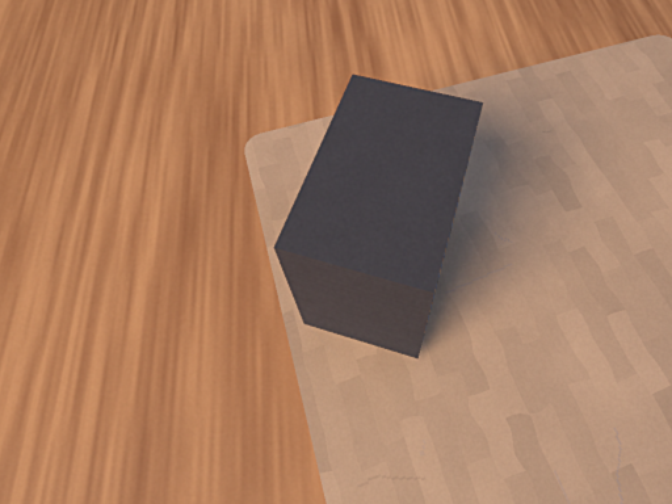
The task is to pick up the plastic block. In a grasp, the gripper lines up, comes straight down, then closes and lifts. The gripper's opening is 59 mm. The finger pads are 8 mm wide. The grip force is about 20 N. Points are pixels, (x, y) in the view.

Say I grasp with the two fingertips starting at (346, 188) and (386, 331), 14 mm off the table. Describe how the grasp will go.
A finger hits the plastic block on the way in.
